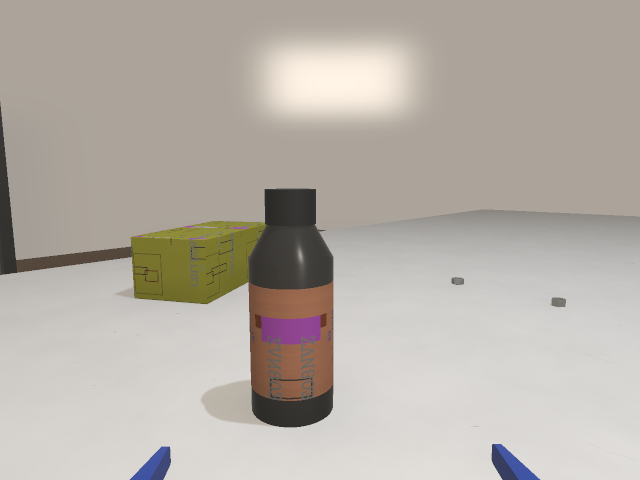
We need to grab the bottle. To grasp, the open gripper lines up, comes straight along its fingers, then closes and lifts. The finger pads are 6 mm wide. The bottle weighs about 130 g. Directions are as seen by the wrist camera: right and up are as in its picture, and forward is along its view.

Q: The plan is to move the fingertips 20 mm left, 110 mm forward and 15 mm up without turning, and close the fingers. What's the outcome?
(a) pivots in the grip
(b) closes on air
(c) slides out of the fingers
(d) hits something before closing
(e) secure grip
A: c

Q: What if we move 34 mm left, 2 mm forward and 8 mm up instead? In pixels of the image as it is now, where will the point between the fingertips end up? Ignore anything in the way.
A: [214, 422]

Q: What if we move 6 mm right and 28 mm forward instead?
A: [347, 413]
